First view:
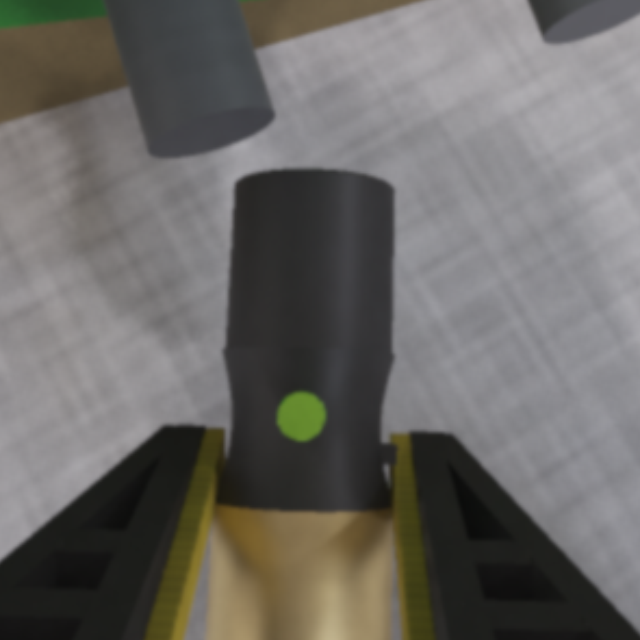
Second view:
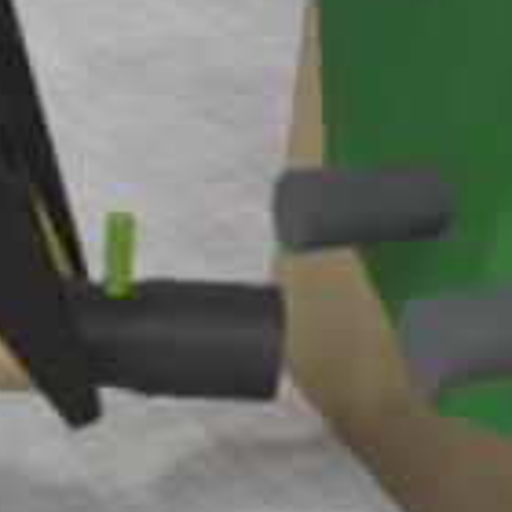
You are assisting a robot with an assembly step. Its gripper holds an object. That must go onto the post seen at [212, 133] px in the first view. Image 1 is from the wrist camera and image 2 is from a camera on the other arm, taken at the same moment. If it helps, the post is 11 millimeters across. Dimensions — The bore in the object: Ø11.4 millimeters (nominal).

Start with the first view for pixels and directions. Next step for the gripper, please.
Swing the object's tail end 20° right, pivoting on its leading end. Move the object 7 mm left and 15 mm to the near side. Then push it straight on.
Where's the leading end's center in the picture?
(314, 186)
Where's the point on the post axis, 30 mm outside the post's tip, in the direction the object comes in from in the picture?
(324, 492)
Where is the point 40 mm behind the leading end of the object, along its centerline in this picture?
(298, 628)
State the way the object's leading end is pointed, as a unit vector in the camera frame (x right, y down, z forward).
[0.03, -0.97, 0.23]
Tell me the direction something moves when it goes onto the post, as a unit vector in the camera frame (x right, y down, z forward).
[-0.31, -0.93, 0.20]
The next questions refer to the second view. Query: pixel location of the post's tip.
(289, 212)
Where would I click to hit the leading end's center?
(275, 343)
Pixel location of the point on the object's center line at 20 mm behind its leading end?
(126, 336)
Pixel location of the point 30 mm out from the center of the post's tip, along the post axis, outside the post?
(74, 235)
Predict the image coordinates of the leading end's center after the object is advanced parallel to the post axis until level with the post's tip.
(301, 339)
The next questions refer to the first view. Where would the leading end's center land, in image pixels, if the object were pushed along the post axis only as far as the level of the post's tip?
(302, 149)
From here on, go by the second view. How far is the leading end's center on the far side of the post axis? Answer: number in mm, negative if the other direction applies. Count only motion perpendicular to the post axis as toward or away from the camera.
0
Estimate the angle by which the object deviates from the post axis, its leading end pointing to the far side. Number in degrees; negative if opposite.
-17
